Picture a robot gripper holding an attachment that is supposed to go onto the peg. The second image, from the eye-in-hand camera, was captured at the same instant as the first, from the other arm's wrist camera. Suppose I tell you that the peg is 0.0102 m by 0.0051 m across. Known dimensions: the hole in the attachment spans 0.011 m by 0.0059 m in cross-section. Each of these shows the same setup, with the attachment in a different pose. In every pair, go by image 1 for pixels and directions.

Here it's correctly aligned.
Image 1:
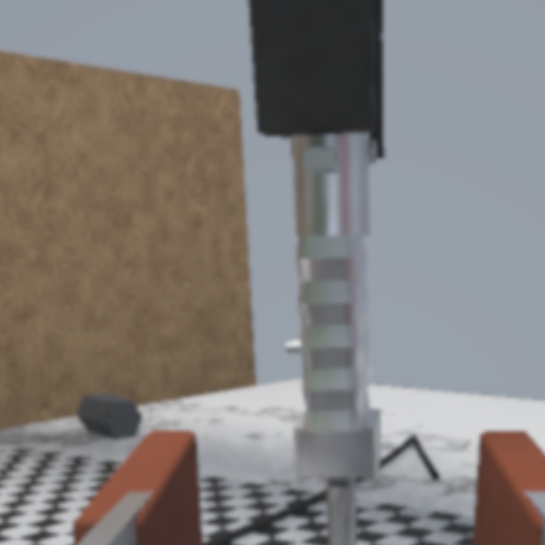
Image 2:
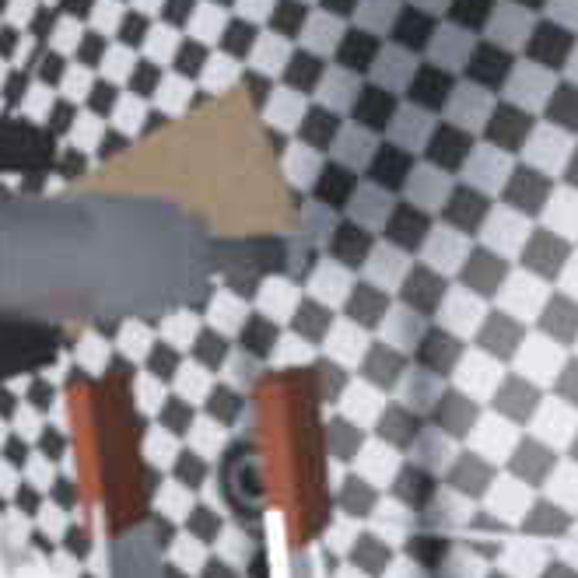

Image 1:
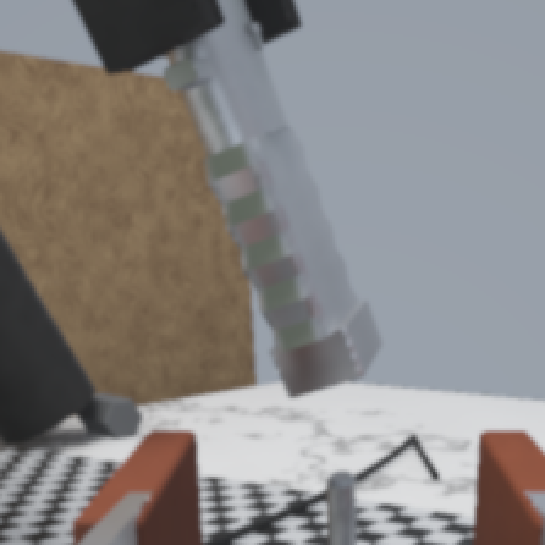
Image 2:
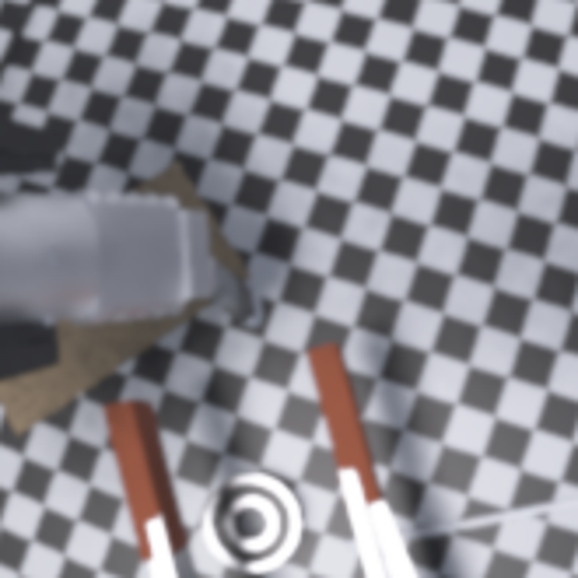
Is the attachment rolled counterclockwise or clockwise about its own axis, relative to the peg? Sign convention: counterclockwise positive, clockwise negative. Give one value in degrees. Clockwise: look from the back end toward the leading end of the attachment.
-9
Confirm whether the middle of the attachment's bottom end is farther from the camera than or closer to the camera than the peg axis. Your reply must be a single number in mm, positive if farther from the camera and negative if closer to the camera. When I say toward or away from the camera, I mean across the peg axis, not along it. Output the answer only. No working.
0.0
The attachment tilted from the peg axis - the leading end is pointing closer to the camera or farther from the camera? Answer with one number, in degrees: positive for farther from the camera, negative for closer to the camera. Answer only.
+7
